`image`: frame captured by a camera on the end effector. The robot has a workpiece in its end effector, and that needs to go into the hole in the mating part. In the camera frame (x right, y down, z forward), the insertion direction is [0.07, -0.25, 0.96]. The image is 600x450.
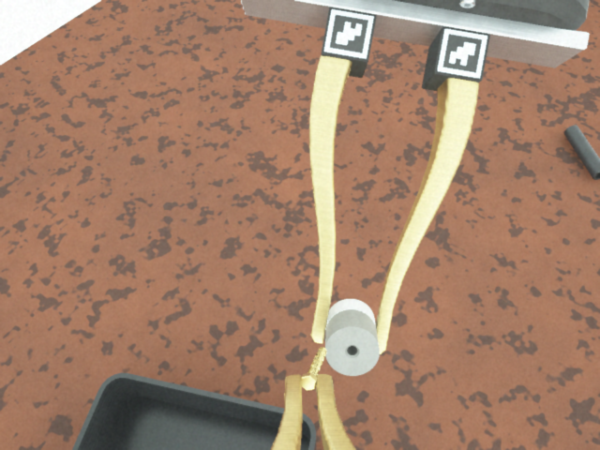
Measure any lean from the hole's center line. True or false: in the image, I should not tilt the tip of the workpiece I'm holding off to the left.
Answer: False
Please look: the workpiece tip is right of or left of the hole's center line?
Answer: Left
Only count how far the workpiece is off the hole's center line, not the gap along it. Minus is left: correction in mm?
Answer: 10.1 mm
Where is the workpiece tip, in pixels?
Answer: (322, 350)
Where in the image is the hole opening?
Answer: (352, 351)
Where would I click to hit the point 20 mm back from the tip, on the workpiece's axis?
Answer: (308, 382)
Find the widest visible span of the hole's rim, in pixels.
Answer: 11 px
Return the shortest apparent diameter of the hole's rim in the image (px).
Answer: 10 px
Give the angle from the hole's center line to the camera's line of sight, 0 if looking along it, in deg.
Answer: 29 degrees
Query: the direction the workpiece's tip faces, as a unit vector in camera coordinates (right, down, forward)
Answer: [0.26, -0.25, 0.93]
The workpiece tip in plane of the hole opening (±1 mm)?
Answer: Yes
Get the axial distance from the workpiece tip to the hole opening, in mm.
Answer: 0.4 mm
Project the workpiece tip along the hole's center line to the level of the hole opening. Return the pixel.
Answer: (322, 350)
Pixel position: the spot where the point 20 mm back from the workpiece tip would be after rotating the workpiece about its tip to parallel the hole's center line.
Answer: (321, 383)
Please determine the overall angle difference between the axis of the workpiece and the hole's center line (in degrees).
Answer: 11 degrees
